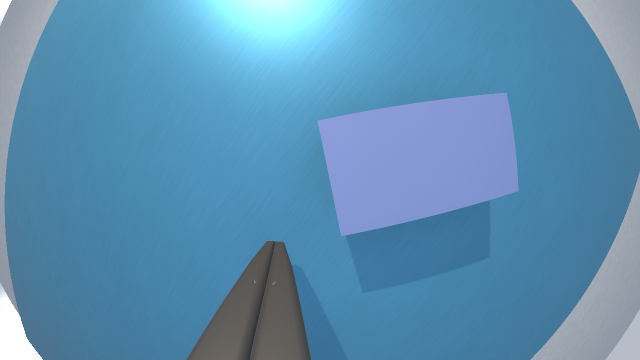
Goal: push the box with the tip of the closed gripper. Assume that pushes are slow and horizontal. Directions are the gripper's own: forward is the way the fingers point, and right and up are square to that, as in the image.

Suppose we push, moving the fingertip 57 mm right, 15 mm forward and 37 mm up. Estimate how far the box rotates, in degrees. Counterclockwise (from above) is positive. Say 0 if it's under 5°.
0
